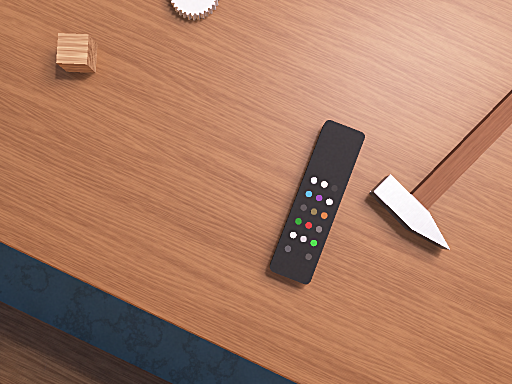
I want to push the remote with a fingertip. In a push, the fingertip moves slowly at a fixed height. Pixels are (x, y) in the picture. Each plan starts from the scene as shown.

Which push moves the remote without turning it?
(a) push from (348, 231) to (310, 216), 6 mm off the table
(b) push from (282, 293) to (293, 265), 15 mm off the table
(b)

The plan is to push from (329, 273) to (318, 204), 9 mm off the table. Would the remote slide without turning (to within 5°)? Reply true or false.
false

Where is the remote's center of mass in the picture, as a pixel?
(316, 201)
